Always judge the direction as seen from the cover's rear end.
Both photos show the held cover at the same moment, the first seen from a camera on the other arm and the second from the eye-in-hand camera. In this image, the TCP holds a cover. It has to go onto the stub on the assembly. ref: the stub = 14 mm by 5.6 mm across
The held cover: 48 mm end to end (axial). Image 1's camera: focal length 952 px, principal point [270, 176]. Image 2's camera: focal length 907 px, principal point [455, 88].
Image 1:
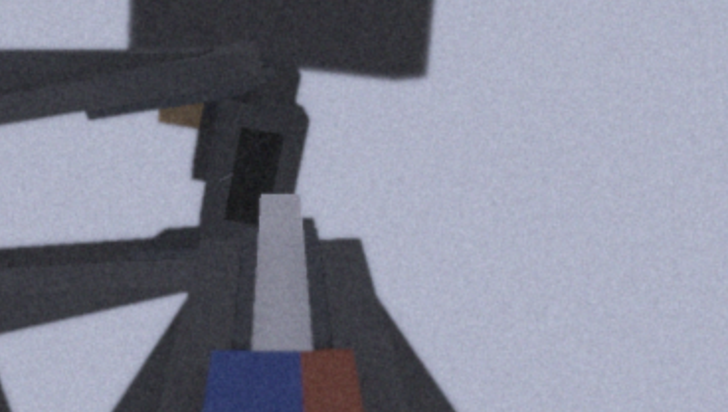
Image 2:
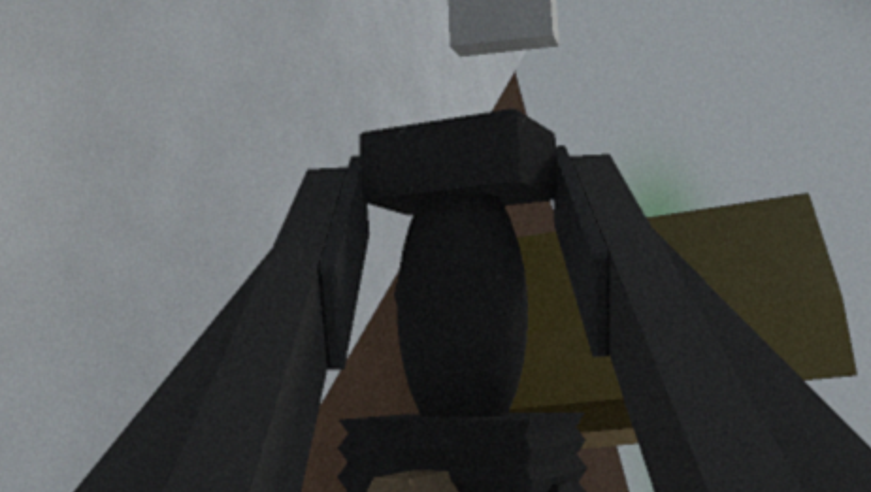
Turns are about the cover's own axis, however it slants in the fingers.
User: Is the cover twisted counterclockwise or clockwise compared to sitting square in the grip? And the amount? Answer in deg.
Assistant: counterclockwise, 26 degrees

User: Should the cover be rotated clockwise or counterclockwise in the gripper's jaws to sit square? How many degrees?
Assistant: clockwise, 26 degrees
